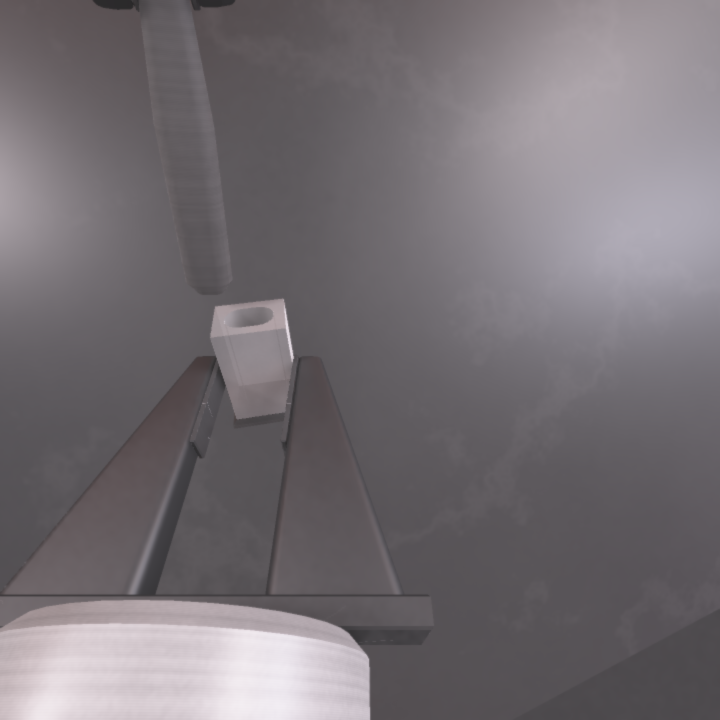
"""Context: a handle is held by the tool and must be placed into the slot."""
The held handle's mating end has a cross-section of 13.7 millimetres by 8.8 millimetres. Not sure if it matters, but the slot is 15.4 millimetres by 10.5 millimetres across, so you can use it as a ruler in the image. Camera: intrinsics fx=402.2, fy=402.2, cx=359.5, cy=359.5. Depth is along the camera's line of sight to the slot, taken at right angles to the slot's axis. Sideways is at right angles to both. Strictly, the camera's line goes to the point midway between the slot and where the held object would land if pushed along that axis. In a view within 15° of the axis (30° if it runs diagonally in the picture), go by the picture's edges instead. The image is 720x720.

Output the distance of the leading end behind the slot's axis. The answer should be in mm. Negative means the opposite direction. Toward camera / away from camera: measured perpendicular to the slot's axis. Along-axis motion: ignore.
9.6
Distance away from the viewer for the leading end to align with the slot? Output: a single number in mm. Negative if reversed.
-9.6
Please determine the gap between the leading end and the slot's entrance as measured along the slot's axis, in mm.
6.3 mm
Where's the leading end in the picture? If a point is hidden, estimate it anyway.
(211, 290)
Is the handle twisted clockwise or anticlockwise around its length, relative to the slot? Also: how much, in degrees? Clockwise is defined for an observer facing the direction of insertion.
0 degrees
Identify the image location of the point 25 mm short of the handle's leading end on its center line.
(198, 210)
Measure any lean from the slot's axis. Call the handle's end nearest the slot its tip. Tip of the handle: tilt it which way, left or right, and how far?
6° to the right
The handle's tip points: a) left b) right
a
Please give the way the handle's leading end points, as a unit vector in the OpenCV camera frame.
[-0.09, 0.77, 0.63]
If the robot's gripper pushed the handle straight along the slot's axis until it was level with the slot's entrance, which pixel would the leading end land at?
(216, 307)
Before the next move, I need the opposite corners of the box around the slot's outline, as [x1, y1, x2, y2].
[224, 306, 273, 327]
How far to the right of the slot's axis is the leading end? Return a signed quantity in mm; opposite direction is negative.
-9.0
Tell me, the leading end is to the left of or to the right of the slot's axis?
left
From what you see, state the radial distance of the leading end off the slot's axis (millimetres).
13.1 mm
